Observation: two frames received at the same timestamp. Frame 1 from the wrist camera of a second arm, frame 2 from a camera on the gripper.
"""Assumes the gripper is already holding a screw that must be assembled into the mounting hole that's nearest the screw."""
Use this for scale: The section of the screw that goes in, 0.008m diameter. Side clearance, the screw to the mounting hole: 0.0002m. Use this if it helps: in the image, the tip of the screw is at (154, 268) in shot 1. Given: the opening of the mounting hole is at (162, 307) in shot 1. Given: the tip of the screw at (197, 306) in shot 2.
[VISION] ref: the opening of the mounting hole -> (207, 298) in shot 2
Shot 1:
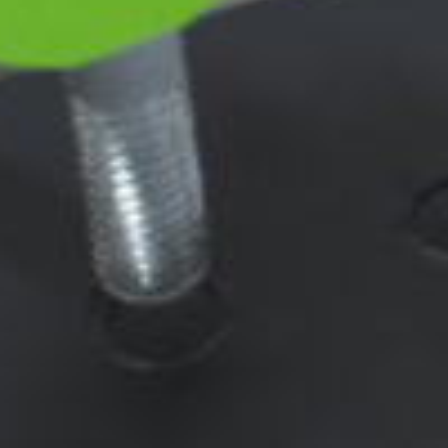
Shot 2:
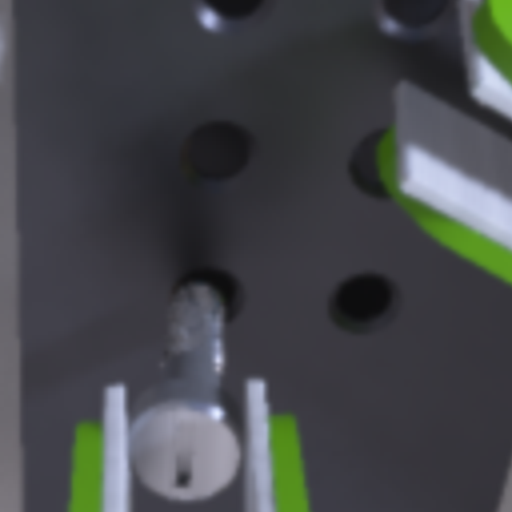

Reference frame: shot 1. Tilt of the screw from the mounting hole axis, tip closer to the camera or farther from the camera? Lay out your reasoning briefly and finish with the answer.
If it were straight, the screw would be seen about 42° from end-on
It's seen about 47° from end-on
Its back end leans 47 - 42 = 5° farther from the camera, so its tip points closer to the camera
=> Closer

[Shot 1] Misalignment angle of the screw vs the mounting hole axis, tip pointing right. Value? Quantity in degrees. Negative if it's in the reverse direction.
-4

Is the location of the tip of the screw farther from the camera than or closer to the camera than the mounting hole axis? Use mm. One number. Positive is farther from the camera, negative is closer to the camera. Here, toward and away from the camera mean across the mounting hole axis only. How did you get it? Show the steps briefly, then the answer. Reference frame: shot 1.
Shot 1: tip at (154, 268), mounting hole at (162, 307)
Shot 2: tip at (197, 306), mounting hole at (207, 298)
Let g be the gap along the axis, d the offset away from shot 1's camera, and s the offset to the right in shot 1
s ≈ 0.1 mm
In shot 1 it looks 2.9 mm out along the axis: 0.66 g + 0.75 d = 2.9
In shot 2 it looks -1.6 mm across the axis (right is positive): -0.97 d + 0.23 s = -1.6
Solving: g = 2.5 mm, d = 1.7 mm
=> +1.7
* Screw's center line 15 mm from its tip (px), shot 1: (130, 107)
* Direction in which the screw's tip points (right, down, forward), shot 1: [-0.05, 0.76, 0.65]
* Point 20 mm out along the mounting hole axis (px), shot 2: (212, 384)
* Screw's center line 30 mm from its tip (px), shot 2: (187, 426)
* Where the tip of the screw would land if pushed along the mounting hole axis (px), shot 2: (196, 296)
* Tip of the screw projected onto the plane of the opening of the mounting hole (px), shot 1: (159, 290)

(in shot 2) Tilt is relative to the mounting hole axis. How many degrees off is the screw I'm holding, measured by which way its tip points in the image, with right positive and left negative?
4°
